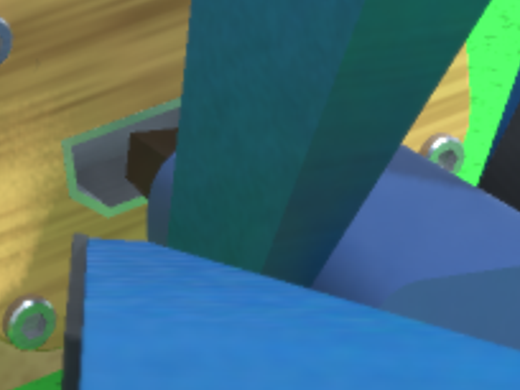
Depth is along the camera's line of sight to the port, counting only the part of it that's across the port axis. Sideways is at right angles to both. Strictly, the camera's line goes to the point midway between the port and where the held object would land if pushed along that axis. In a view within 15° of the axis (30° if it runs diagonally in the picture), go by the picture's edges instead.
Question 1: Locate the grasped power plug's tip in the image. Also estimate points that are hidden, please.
(218, 159)

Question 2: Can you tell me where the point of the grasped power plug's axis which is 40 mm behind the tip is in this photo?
(461, 322)

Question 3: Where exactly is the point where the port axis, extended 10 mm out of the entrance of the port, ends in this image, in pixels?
(220, 182)

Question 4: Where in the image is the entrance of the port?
(169, 147)

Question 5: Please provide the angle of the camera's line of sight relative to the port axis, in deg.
37.8°

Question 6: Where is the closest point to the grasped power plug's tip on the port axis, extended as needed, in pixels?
(209, 174)

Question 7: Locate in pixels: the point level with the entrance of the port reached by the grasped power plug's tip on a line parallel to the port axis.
(178, 132)

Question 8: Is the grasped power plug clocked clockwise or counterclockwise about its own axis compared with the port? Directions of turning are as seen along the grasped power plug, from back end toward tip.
Clockwise

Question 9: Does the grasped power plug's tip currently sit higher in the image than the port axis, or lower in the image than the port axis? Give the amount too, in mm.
Higher, 1.8 mm

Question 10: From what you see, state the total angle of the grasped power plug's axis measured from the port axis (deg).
0.4°
